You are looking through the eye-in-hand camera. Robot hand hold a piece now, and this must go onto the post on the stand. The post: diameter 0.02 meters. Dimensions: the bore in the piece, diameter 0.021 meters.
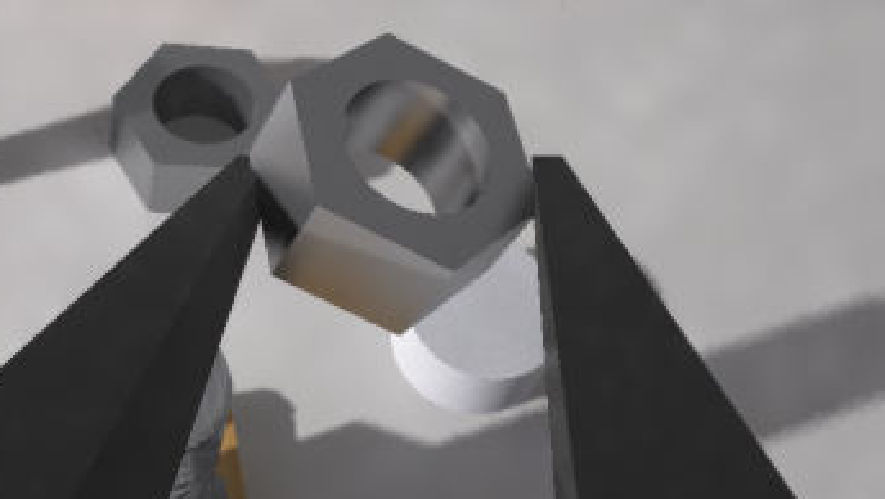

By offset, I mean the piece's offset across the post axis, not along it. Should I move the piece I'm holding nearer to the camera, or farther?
I should move it nearer.
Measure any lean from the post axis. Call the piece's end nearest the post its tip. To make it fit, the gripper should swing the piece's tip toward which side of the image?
Right
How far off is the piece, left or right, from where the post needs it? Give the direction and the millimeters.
22 mm right
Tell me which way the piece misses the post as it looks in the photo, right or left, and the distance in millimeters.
Right, 22 millimeters
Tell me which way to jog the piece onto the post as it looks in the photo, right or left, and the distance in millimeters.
Left, 22 millimeters
